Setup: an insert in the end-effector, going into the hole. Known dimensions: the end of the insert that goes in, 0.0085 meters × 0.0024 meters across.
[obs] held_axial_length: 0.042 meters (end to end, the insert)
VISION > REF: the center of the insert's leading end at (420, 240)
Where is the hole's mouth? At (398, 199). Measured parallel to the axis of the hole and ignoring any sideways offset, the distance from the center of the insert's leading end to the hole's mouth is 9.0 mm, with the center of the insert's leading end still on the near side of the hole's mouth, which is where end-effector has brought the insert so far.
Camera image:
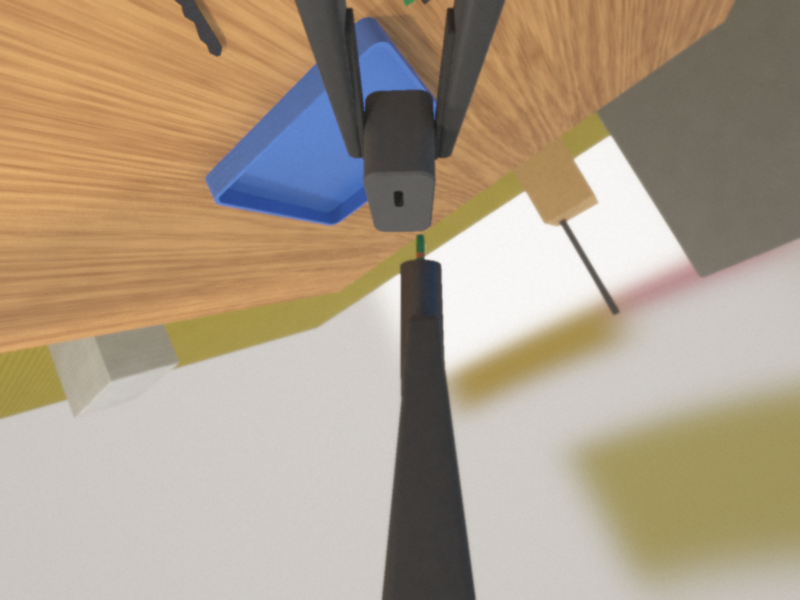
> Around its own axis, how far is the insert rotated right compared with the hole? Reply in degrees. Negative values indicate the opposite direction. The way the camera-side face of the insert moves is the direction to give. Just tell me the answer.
-4
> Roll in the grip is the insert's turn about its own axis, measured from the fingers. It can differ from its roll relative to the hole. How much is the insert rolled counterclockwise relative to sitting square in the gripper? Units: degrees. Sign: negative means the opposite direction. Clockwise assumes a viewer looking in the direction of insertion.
0
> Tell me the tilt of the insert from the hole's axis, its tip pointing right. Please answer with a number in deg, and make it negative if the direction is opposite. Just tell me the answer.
0
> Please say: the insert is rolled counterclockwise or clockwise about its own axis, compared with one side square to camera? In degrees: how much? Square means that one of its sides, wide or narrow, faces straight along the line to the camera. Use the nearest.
Counterclockwise, 2°
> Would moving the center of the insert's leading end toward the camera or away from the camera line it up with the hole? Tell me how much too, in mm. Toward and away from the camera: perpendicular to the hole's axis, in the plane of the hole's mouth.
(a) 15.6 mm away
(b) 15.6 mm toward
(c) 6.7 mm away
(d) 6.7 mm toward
d
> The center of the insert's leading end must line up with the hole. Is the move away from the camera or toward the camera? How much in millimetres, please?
Toward, 6.7 mm
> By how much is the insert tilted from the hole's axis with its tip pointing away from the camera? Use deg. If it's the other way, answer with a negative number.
0
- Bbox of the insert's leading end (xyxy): [416, 234, 425, 245]
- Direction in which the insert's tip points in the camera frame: [0.00, -0.97, 0.24]
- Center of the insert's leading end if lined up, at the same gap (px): (398, 230)
